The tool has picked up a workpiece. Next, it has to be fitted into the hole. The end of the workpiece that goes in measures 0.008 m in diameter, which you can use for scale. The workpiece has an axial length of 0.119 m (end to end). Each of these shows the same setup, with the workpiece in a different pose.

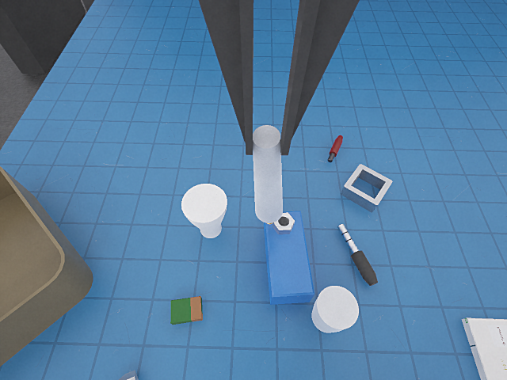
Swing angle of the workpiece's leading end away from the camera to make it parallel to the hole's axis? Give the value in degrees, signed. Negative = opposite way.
-9

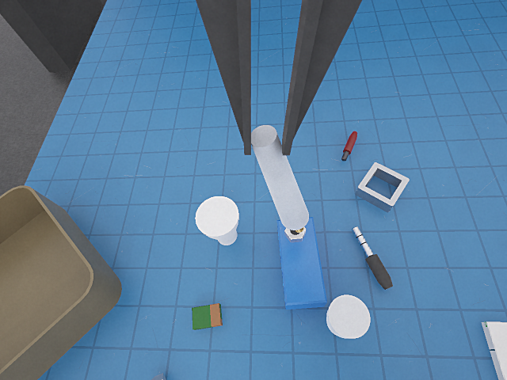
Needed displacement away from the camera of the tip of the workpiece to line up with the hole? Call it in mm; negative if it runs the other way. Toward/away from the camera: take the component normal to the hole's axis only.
+3

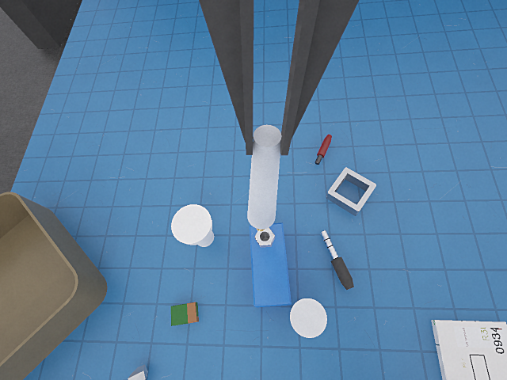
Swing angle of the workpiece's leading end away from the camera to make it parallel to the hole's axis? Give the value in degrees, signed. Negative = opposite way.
+3

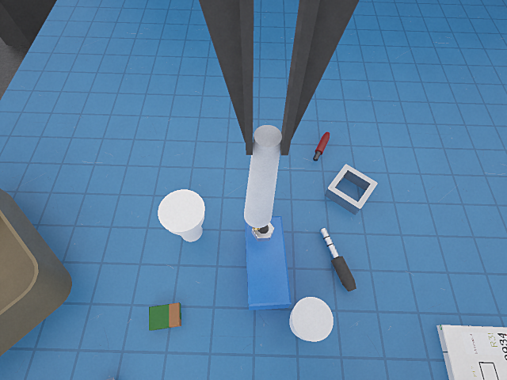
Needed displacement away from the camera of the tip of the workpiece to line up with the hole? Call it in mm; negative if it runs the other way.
-2
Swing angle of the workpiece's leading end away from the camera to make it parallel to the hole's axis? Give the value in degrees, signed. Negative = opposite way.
0

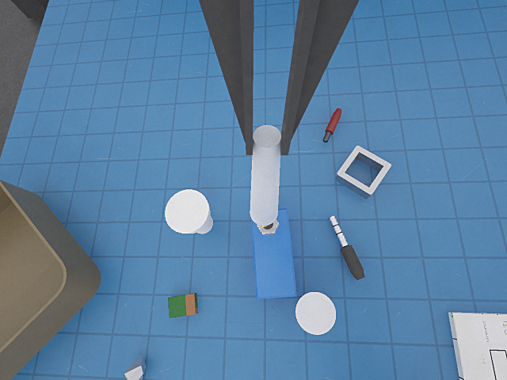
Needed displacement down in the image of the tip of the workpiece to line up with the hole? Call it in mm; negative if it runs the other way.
+1
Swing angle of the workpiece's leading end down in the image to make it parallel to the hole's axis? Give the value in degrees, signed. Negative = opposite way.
-8

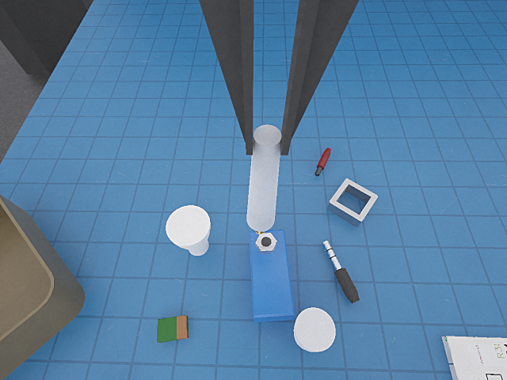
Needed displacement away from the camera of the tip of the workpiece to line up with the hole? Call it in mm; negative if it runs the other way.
-4
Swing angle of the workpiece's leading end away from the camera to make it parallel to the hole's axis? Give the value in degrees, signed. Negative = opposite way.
-2

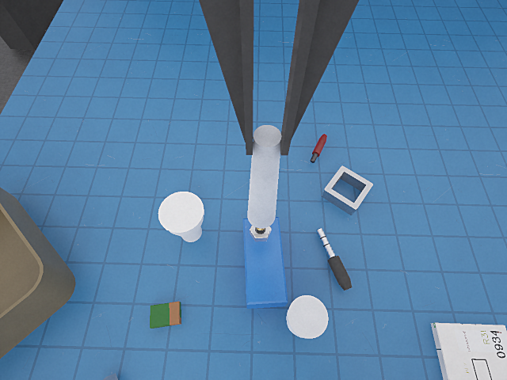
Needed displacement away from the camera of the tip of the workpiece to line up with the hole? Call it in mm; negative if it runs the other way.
0
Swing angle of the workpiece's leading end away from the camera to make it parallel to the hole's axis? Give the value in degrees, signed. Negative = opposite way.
0

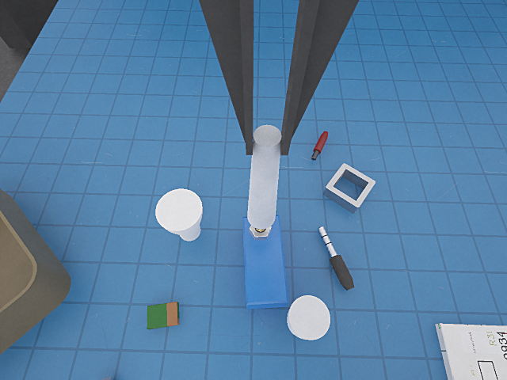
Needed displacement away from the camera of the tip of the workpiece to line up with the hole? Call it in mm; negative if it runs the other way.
0
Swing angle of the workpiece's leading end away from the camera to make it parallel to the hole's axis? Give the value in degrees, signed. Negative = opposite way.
0
